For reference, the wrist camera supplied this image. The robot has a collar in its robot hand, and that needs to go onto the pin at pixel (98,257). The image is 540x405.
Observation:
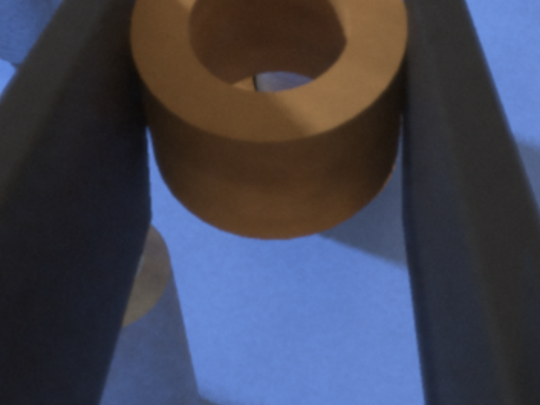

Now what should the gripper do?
Shift the collar 16 mm to the left and 7 mm toward the viewer. Then guide it straight on.
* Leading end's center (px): [276, 132]
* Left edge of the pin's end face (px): [52, 266]
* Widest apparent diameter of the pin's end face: 93 px
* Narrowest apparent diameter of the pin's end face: 79 px
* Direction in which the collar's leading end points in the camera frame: [-0.02, 0.55, 0.84]
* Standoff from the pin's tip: 4 mm
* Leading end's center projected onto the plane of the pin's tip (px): [278, 156]
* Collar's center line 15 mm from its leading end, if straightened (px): [269, 27]
